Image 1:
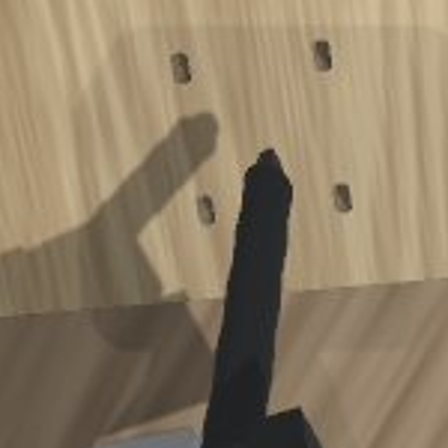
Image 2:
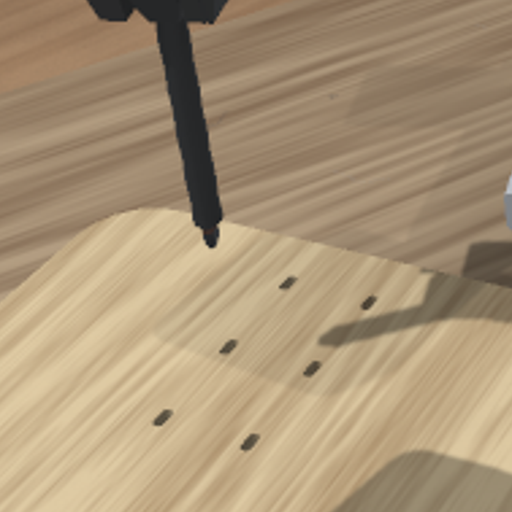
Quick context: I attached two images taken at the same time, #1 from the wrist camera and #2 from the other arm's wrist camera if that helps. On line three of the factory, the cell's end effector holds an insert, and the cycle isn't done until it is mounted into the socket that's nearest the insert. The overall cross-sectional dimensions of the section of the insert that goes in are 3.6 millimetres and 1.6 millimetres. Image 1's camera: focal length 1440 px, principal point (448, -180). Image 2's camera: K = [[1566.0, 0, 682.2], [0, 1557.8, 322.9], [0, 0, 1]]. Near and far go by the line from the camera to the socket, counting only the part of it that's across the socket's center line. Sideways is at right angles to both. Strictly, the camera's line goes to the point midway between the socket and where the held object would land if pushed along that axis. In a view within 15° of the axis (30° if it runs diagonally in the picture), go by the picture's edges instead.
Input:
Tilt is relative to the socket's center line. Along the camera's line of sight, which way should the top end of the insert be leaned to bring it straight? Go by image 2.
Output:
Toward the camera
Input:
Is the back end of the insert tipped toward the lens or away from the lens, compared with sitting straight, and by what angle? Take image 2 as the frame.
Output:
Away from the lens, 5°
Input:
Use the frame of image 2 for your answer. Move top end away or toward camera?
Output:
toward
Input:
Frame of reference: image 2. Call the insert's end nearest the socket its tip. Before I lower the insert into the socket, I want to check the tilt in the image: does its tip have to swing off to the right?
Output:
Yes
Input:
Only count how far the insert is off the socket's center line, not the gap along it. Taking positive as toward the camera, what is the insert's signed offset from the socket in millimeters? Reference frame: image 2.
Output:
+2.4 mm
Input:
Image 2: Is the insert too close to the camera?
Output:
Yes.
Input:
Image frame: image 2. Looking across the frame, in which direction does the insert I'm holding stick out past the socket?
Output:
To the right.
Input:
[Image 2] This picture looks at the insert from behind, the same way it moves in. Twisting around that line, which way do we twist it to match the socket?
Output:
Clockwise.
